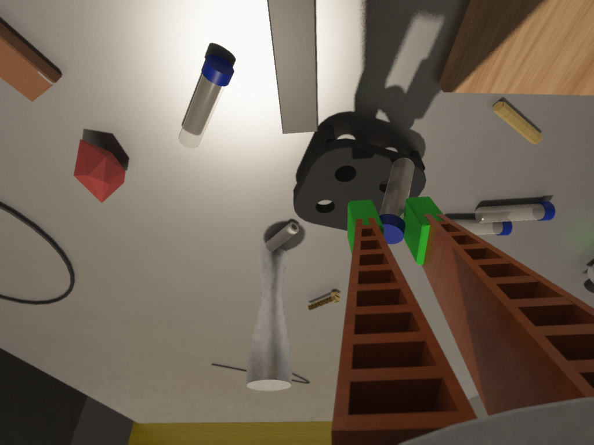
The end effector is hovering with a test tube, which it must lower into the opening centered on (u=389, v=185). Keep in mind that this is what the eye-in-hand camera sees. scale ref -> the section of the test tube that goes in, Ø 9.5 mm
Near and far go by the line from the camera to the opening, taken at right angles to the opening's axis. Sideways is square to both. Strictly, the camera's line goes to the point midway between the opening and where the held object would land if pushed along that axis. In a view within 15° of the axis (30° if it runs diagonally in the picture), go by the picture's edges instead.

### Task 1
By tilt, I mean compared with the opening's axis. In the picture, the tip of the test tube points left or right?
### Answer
right

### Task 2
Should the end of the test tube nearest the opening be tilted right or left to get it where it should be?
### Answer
left

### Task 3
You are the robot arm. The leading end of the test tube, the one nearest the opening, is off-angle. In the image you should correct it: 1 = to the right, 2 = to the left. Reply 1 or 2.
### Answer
2

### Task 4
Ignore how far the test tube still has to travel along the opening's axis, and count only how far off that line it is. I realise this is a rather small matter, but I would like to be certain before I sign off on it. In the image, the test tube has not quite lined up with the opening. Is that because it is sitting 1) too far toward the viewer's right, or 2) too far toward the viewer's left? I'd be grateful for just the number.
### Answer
1

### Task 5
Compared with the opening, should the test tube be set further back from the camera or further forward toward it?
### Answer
Further back

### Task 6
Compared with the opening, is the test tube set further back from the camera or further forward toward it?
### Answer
Further forward

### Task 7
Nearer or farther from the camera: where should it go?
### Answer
farther
